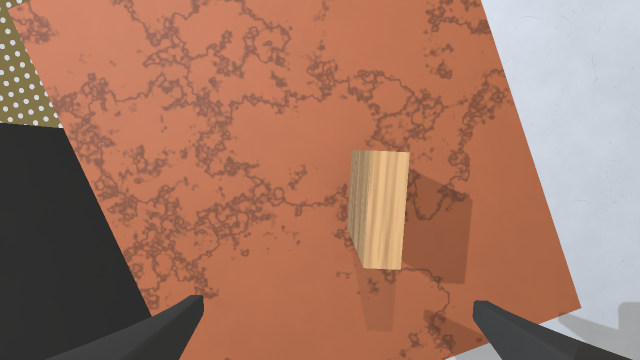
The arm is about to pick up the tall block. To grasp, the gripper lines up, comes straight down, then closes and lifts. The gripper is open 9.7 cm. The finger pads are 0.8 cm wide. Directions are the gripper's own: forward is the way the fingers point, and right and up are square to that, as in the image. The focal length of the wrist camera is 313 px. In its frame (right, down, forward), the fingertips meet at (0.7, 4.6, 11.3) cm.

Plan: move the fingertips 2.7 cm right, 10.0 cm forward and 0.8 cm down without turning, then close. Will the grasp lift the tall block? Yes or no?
Yes

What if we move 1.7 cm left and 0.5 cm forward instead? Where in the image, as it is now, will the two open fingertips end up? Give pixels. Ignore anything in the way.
(163, 296) and (421, 301)

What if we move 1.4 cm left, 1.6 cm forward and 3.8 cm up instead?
(181, 191) and (424, 197)
